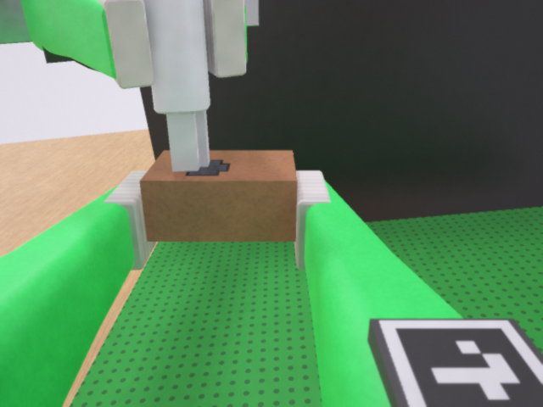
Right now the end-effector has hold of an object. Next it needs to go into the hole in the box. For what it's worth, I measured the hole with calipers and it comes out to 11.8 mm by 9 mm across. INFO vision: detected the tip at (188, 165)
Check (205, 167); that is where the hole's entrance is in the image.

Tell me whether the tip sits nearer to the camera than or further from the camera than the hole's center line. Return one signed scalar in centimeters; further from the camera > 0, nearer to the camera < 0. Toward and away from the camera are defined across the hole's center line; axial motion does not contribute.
+0.16

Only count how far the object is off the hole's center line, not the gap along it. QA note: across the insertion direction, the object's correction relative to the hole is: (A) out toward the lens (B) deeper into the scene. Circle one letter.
A

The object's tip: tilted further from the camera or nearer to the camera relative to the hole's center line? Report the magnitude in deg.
nearer, 1°

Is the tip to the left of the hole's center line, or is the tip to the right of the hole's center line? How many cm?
left, 0.44 cm

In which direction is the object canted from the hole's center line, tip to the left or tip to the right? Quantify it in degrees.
right, 1°
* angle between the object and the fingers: 82°

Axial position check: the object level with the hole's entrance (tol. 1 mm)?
yes
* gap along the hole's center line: 0.03 cm
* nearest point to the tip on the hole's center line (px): (205, 166)
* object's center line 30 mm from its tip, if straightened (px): (179, 46)
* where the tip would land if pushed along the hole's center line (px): (188, 166)
